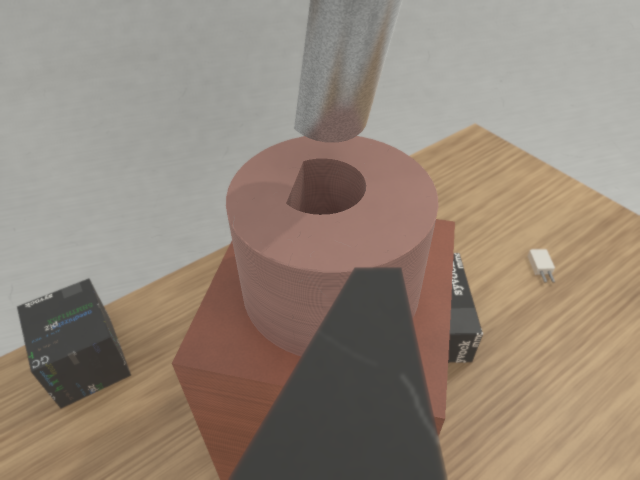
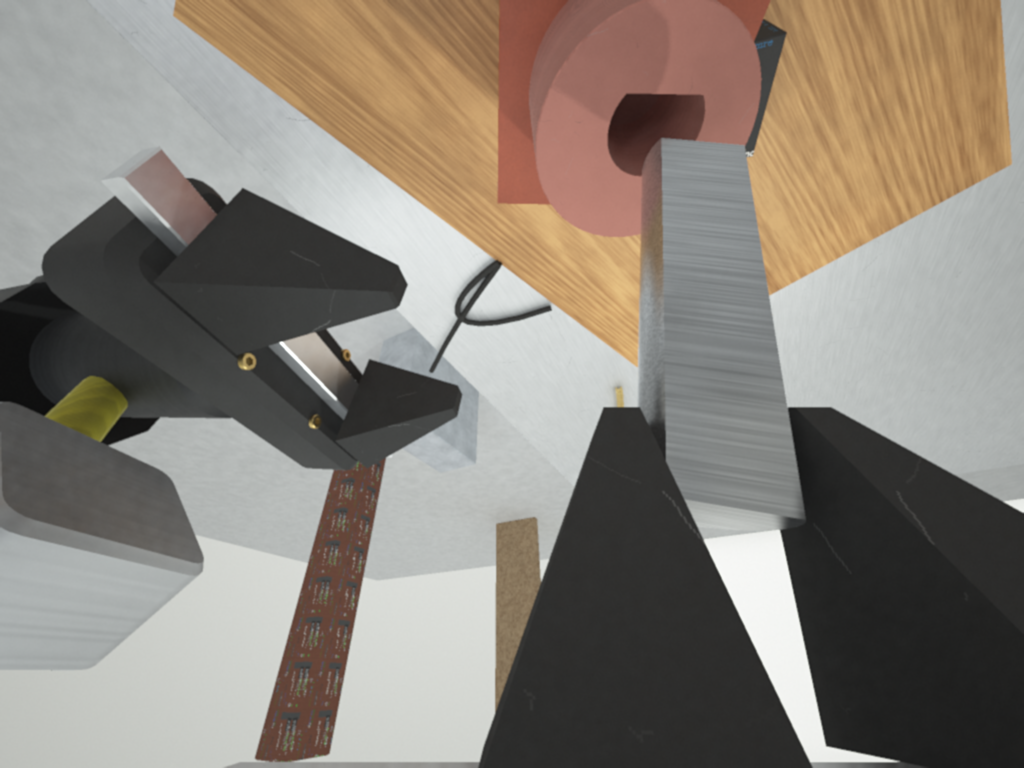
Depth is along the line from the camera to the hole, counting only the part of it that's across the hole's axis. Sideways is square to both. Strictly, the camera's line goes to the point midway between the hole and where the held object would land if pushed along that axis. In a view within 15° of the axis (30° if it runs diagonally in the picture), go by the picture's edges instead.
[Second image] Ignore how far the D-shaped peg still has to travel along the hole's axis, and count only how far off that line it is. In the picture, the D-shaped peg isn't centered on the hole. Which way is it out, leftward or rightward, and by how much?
Rightward, 2.2 mm
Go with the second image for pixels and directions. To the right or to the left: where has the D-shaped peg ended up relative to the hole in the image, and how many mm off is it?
To the right, 2.2 mm
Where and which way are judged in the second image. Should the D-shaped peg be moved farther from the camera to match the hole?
No
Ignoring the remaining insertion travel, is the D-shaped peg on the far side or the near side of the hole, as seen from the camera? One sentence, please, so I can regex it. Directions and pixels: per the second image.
It is on the far side.
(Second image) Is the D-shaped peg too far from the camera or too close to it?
Too far from the camera, by 3.0 mm.
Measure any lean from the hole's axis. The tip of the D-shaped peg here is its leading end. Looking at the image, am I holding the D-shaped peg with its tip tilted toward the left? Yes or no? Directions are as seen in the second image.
No
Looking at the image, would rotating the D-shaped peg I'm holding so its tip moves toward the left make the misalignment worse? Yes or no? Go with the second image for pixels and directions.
No
